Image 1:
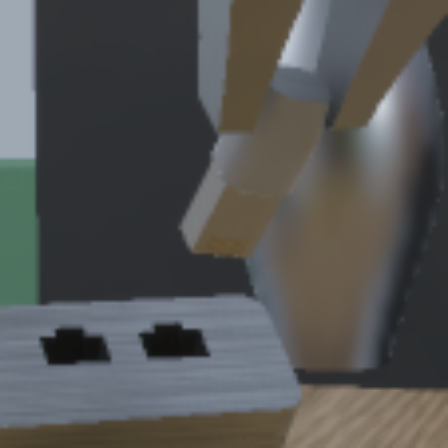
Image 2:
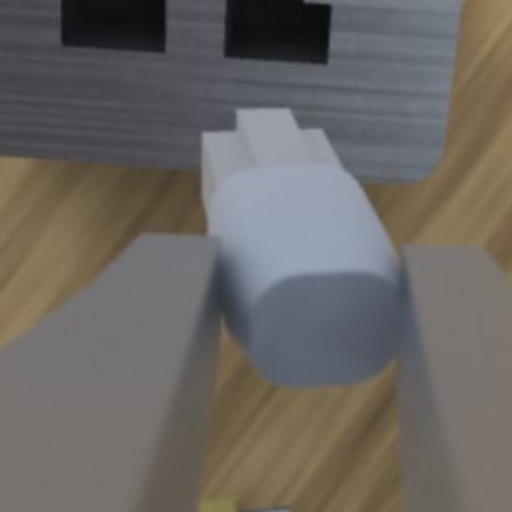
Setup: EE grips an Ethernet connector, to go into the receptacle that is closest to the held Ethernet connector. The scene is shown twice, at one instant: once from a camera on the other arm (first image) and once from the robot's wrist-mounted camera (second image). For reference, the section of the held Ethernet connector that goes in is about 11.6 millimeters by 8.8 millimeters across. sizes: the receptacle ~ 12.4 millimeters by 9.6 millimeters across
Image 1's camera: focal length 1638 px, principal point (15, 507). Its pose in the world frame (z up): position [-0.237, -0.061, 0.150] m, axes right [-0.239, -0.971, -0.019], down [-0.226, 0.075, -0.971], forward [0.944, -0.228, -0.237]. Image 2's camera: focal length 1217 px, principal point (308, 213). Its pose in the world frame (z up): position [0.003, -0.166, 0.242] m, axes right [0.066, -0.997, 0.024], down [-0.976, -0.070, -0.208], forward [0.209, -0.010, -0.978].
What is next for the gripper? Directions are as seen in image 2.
Swing the Ethernet connector's back end 11° left, pivoting on its tip. Shift the Ethernet connector 4.9 mm toward the camera. Then guide it straight in.
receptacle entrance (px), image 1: (174, 344)
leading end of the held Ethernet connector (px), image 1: (214, 243)
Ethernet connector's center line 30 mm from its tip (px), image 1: (288, 99)
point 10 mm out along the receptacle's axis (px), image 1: (185, 304)
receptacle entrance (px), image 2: (277, 31)
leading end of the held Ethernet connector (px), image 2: (261, 161)
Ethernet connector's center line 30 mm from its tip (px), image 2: (318, 309)
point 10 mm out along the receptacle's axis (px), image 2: (273, 56)
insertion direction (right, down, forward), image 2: [0.02, -0.41, 0.91]
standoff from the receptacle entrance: 28.7 mm
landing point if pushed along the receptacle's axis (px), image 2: (274, 71)
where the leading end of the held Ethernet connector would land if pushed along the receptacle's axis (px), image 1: (180, 362)
